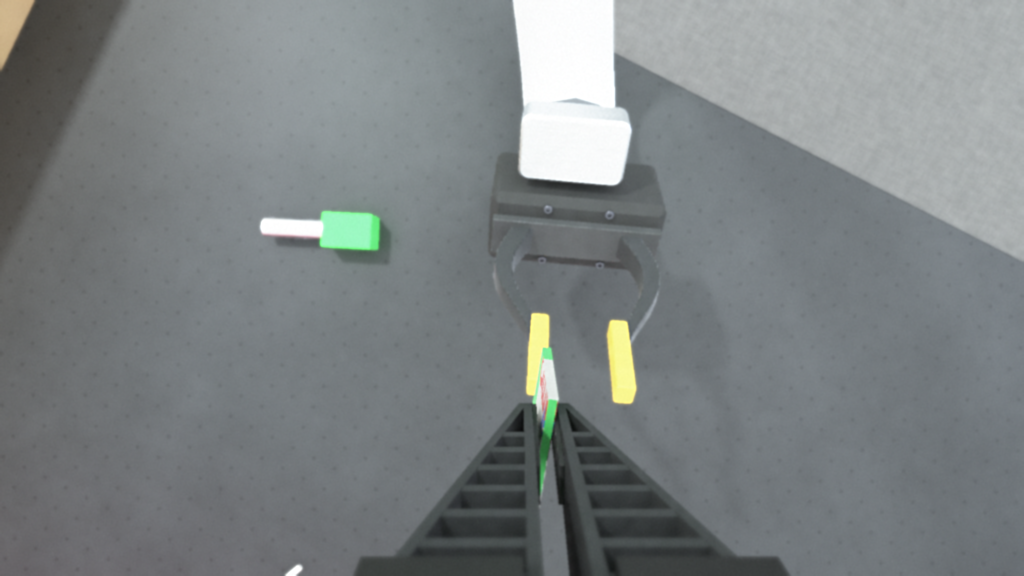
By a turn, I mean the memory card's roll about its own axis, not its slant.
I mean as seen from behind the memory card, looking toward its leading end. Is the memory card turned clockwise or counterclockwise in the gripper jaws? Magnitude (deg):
clockwise, 9°

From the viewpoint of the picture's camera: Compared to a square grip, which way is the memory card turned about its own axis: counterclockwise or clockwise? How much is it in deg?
clockwise, 9°

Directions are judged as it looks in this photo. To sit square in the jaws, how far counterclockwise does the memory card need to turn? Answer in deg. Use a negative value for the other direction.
9

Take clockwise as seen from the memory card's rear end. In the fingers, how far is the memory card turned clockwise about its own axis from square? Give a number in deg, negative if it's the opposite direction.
9
